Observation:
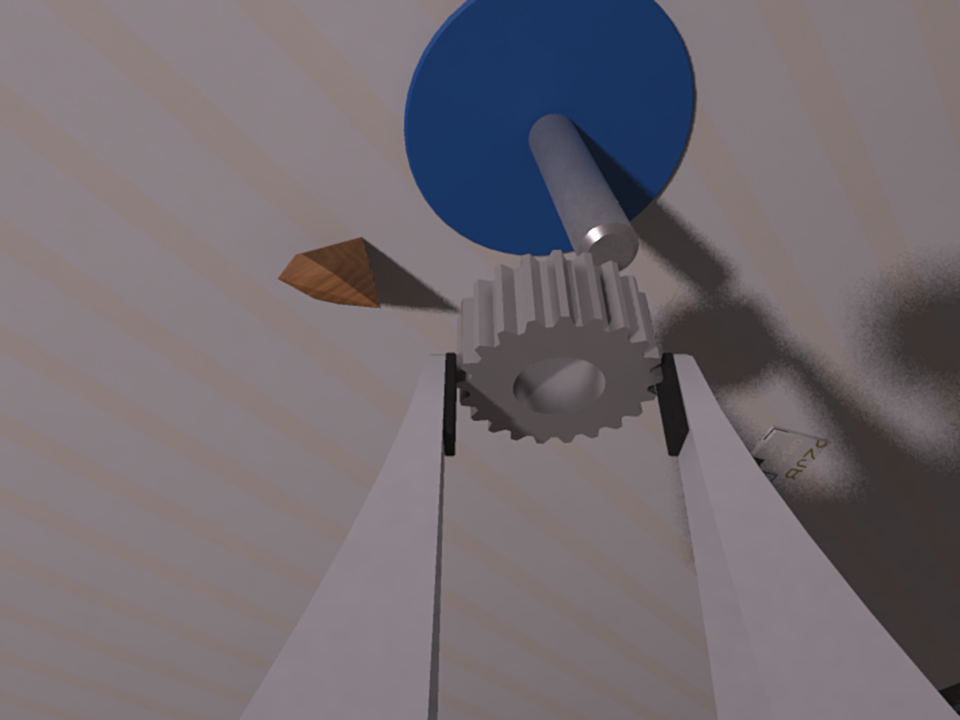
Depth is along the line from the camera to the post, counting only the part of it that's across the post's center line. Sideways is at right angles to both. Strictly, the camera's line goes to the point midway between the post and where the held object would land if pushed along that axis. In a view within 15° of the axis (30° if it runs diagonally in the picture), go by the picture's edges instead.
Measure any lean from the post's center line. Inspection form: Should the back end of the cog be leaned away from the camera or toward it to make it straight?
The back end should be leaned 7° toward the camera.

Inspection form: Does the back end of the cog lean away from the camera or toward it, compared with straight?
The back end leans 7° away from the camera.

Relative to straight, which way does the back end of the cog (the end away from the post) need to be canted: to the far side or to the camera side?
Camera side

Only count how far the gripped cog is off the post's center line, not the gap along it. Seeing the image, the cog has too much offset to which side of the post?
The left

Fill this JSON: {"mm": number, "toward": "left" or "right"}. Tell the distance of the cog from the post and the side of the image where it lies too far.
{"mm": 15.5, "toward": "left"}

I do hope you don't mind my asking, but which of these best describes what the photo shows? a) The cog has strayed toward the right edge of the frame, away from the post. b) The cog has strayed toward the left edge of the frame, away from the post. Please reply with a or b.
b

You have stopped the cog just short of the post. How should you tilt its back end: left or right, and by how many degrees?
Right, 10°

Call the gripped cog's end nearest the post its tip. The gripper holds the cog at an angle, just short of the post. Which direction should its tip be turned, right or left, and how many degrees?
Left, 10 degrees
